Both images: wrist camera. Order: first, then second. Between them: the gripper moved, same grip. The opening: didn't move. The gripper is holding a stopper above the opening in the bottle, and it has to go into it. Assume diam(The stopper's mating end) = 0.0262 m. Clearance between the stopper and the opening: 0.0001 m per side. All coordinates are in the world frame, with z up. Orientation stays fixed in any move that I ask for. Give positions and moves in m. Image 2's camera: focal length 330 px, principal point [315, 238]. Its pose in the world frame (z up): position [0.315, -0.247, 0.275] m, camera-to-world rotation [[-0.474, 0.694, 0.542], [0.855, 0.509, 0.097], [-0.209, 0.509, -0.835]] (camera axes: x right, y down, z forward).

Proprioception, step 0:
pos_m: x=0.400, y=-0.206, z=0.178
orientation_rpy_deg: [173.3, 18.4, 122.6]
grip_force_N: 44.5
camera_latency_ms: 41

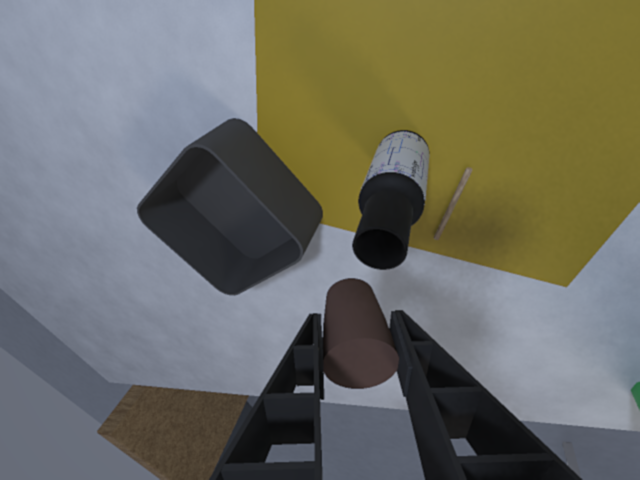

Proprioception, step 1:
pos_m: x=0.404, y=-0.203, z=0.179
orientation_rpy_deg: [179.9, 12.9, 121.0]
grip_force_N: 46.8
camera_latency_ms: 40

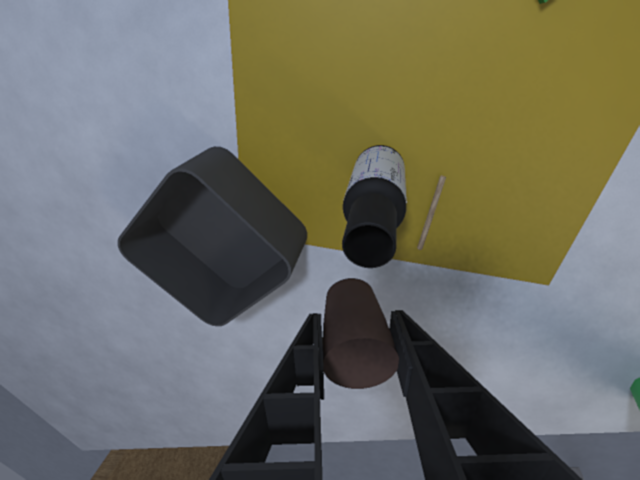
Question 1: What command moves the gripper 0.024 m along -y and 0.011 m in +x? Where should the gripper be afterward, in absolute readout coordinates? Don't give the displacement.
x=0.415, y=-0.227, z=0.179
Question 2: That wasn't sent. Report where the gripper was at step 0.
x=0.400, y=-0.206, z=0.178
